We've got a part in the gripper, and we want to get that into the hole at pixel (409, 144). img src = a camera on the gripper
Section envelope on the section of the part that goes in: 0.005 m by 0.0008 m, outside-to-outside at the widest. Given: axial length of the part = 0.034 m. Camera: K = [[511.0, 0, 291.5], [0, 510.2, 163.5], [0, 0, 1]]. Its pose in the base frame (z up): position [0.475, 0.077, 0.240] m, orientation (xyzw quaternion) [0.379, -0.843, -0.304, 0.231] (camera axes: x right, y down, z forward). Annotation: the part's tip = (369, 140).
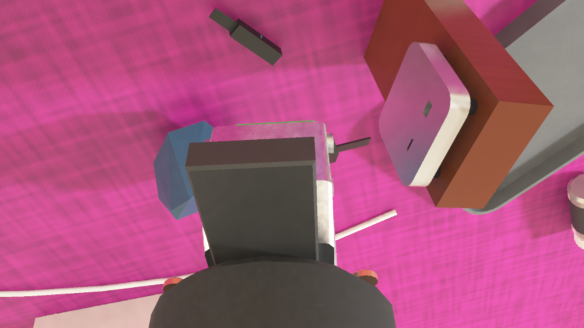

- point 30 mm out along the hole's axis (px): (320, 139)
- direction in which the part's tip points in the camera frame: [0.96, -0.24, 0.16]
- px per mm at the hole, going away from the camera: 1.5
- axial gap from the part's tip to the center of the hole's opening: 18.7 mm
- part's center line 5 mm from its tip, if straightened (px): (353, 139)
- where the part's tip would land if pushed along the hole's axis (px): (426, 144)
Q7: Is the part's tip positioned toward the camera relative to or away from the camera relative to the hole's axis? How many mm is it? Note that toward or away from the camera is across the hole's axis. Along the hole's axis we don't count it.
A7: toward, 10.4 mm
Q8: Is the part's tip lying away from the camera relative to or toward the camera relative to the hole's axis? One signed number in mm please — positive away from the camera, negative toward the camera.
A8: -10.4
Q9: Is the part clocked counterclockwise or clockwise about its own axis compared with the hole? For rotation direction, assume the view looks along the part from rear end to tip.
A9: clockwise
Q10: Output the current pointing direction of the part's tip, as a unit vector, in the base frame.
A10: [-0.56, -0.82, -0.12]
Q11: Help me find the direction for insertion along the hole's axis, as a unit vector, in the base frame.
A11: [-0.77, -0.64, 0.00]
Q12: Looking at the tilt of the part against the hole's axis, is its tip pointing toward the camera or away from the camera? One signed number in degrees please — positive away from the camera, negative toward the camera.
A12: -4.8
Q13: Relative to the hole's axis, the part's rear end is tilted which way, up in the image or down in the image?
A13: down
